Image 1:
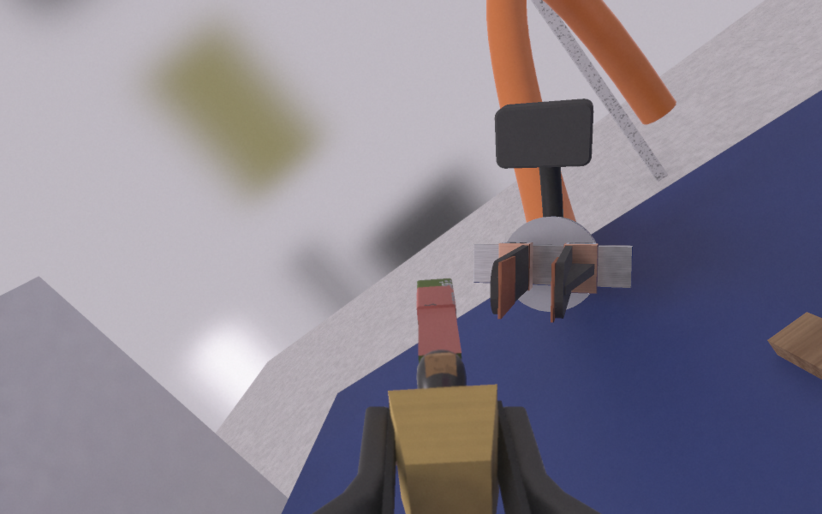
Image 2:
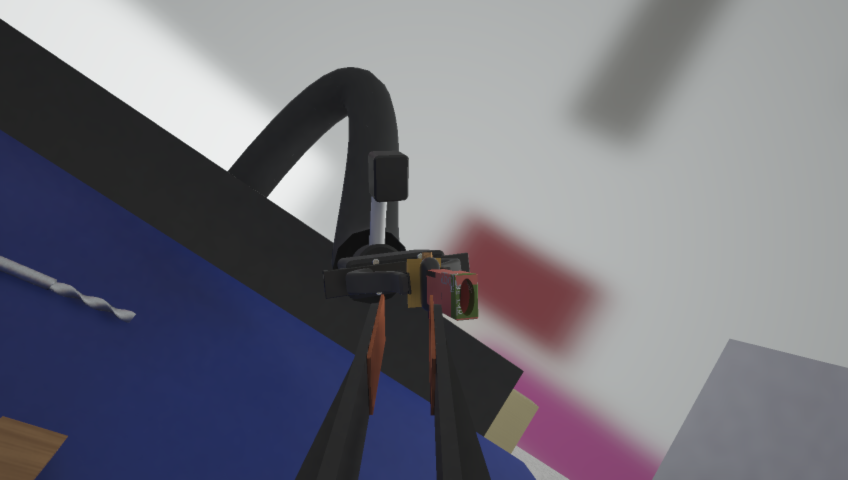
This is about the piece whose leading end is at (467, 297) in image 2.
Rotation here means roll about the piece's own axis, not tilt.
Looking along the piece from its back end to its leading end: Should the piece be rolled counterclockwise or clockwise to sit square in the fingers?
clockwise
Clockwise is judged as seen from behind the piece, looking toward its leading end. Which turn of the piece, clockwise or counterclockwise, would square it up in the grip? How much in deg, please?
5° clockwise
